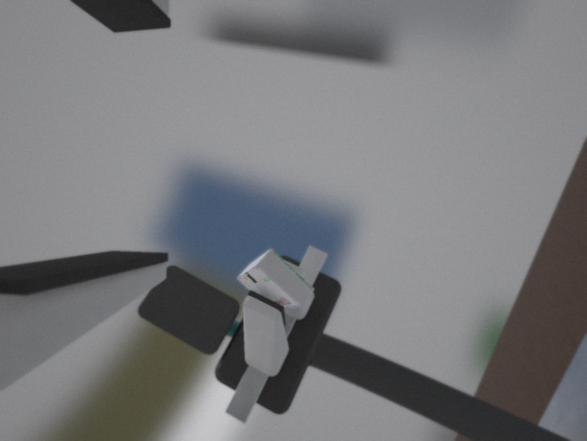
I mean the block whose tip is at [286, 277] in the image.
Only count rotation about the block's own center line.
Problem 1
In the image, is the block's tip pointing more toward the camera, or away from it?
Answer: Toward

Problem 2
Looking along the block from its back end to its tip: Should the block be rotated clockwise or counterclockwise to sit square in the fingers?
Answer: Clockwise
